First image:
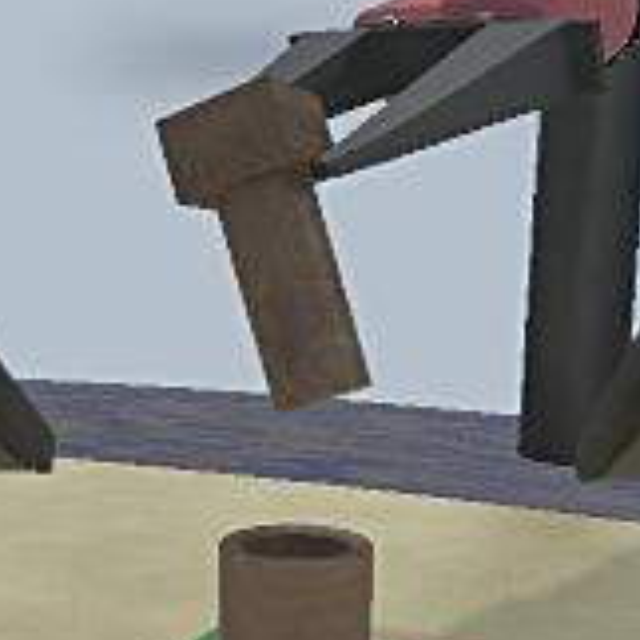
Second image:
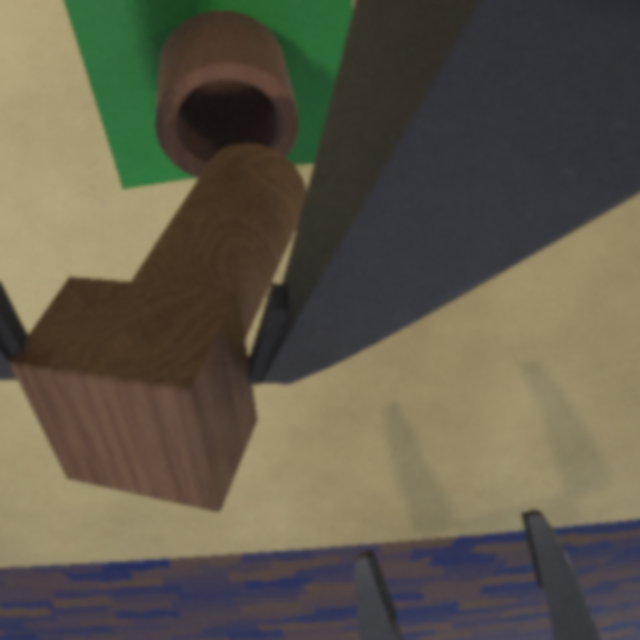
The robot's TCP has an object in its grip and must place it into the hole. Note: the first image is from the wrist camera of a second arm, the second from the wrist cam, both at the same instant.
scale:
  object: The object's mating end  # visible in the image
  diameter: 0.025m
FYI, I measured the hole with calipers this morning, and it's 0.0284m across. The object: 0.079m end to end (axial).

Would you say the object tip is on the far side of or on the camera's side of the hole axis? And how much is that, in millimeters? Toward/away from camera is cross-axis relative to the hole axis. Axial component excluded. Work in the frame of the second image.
3.0 mm to the camera's side
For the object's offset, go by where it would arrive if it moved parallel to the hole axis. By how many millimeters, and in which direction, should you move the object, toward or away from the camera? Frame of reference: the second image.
3.0 mm away from the camera
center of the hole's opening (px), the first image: (296, 542)
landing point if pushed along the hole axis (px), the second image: (246, 115)
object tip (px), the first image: (324, 399)
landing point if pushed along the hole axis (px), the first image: (321, 542)
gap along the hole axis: 36.9 mm
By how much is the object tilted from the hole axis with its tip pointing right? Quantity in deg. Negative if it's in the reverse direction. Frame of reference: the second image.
20
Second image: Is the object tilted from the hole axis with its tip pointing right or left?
right
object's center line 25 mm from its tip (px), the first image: (296, 303)
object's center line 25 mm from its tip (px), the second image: (221, 250)
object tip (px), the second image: (255, 189)
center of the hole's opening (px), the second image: (227, 126)
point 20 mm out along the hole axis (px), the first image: (297, 466)
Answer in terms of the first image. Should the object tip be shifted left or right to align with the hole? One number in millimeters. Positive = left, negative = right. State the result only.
6.3
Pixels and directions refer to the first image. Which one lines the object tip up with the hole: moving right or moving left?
left
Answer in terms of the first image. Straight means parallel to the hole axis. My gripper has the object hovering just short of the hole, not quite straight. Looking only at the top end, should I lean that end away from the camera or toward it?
Toward the camera.
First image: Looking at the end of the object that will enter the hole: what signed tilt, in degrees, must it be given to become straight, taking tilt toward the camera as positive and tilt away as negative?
-11°
